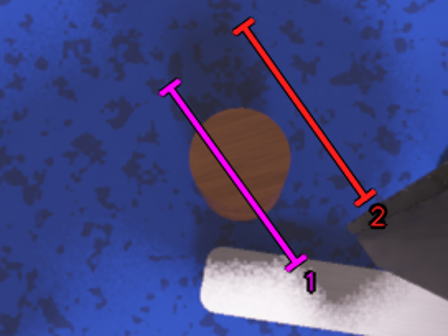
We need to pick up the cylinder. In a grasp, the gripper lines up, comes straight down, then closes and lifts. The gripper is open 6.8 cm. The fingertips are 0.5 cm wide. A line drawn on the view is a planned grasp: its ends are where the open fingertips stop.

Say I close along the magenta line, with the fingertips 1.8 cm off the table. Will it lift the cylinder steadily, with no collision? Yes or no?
Yes
